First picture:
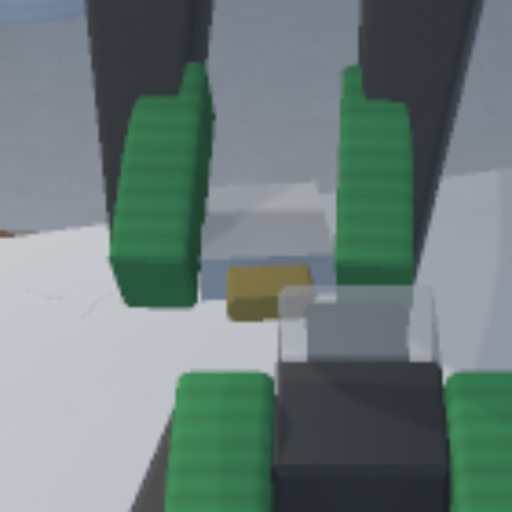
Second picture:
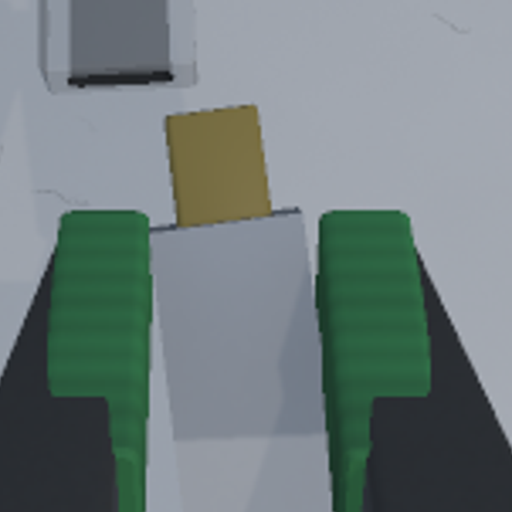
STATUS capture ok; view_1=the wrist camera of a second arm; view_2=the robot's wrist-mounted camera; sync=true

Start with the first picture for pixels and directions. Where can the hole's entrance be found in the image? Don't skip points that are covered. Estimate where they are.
[356, 317]
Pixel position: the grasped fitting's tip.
[272, 308]
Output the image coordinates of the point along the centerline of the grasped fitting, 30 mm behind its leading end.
[262, 222]
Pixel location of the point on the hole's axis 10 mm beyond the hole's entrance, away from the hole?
[355, 254]
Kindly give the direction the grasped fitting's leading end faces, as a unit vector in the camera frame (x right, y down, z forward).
[0.08, 0.09, -0.99]
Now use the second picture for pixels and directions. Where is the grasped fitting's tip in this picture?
[210, 110]
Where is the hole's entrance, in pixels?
[120, 79]
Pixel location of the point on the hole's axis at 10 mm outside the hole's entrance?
[123, 191]
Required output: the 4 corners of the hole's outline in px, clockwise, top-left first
[68, 77], [170, 72], [171, 81], [72, 87]
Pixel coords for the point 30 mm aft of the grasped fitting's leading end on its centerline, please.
[256, 462]
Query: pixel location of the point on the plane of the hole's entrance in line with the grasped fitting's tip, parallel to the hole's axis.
[208, 78]
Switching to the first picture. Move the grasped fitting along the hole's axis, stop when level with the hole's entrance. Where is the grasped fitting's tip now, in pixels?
[271, 327]
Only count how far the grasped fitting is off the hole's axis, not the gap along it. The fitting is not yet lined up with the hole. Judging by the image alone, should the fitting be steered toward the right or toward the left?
Toward the right
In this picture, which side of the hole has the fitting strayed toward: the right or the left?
It has strayed toward the left.
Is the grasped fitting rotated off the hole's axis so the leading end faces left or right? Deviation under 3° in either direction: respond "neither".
Right
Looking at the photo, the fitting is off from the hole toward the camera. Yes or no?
No
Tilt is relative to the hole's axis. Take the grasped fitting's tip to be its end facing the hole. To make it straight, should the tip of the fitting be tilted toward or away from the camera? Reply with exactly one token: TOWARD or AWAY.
AWAY
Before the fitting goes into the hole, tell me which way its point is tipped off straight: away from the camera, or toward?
Toward
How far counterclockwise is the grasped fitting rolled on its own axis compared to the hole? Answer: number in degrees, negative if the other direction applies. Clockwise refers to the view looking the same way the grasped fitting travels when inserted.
-1
